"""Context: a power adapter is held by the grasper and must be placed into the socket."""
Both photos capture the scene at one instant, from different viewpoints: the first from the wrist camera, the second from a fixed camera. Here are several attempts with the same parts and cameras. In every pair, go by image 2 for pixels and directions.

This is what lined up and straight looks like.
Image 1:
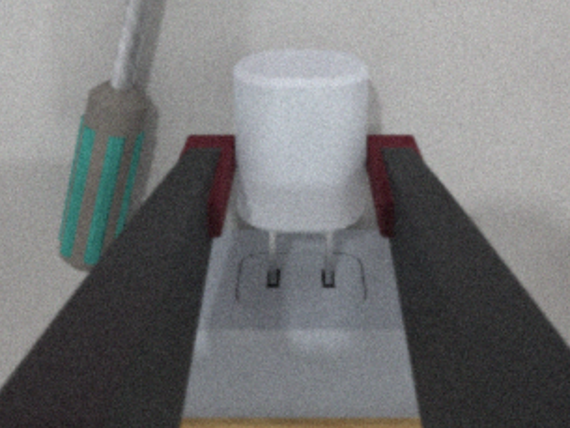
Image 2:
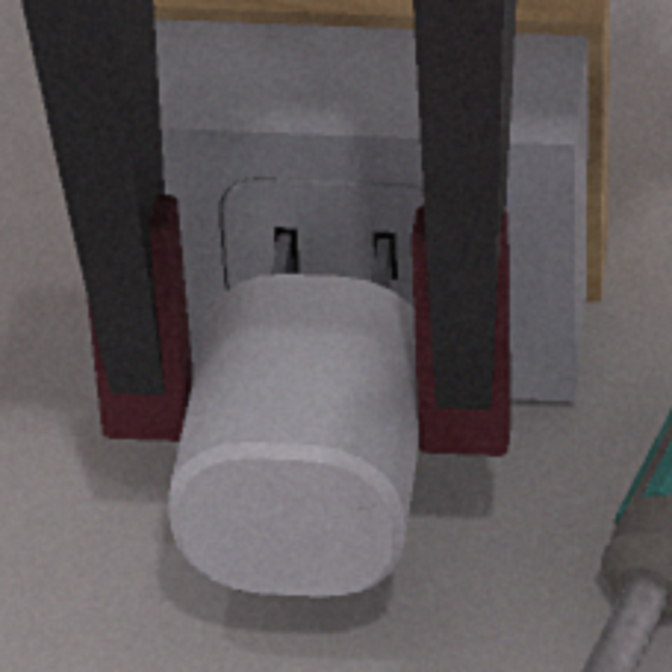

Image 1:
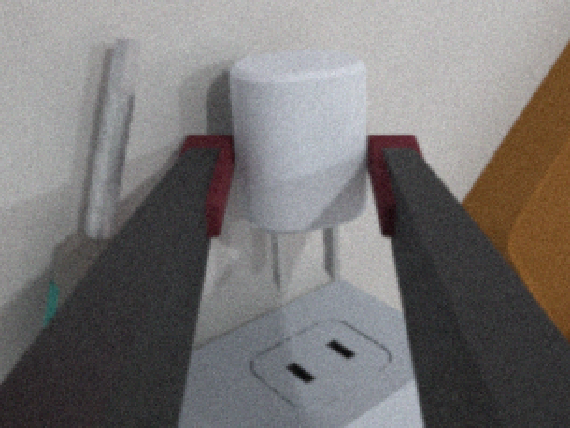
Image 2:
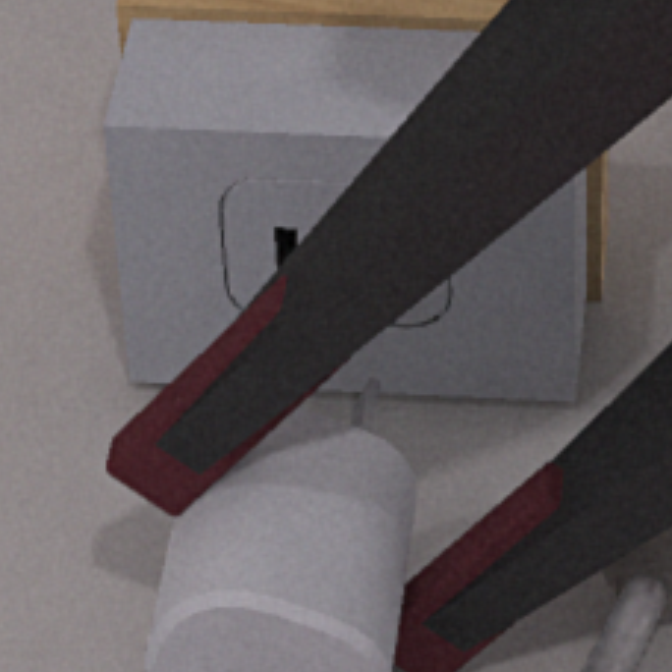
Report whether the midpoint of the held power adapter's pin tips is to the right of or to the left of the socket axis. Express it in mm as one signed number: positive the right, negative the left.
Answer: 0.8
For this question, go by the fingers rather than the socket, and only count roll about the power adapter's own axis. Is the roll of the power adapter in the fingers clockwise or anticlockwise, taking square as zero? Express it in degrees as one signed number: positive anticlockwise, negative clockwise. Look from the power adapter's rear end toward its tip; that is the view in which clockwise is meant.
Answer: 18
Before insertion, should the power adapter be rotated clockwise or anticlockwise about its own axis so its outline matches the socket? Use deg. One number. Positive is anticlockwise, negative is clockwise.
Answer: 22
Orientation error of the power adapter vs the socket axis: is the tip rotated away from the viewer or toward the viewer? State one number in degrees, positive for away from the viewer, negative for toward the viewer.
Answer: -2
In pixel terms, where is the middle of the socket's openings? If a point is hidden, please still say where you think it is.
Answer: (336, 253)

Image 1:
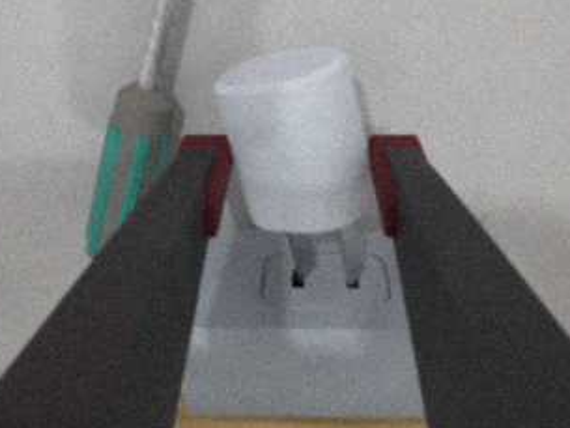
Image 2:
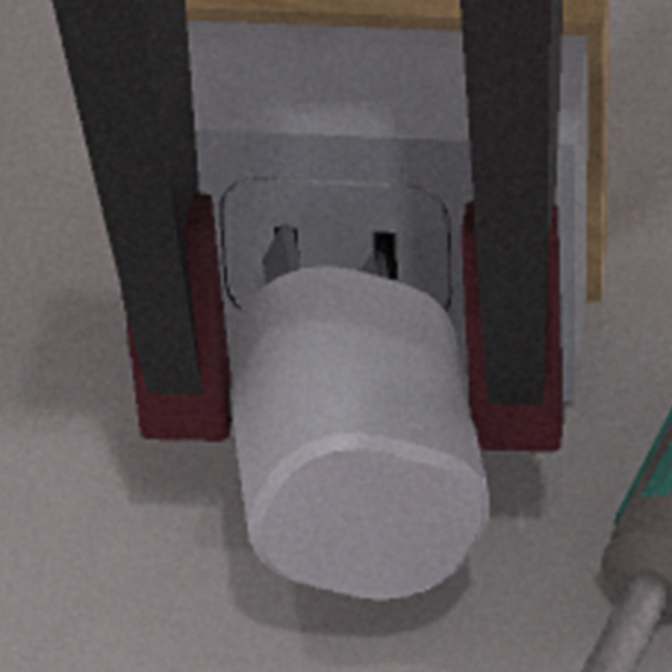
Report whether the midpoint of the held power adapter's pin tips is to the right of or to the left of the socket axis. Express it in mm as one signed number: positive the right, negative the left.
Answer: -1.7
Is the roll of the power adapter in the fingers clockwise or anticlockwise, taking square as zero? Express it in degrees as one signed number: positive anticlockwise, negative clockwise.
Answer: -28
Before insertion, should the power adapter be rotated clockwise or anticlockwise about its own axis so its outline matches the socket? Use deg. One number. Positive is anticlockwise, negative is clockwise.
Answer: 27
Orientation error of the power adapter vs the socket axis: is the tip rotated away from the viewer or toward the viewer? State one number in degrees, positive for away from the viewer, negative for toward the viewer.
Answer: 3
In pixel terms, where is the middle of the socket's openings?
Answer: (336, 253)

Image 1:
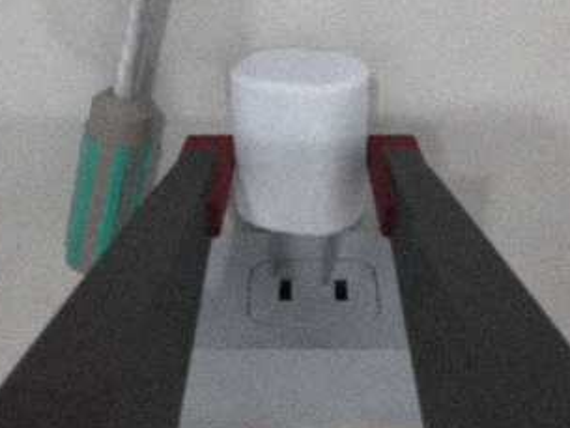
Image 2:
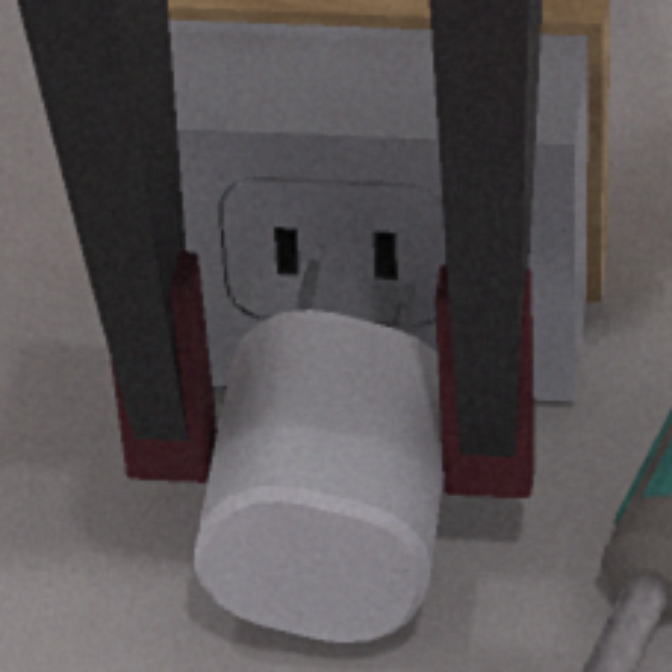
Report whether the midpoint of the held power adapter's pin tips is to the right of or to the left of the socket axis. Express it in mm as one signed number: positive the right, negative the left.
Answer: 3.5
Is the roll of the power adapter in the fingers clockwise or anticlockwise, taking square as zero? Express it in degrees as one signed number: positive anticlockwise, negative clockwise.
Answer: -16
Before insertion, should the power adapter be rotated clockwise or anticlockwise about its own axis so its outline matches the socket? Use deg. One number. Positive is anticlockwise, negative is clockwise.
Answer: 16
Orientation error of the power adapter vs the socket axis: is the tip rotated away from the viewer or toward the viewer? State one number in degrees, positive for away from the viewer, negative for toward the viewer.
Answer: -2
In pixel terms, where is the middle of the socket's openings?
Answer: (336, 253)
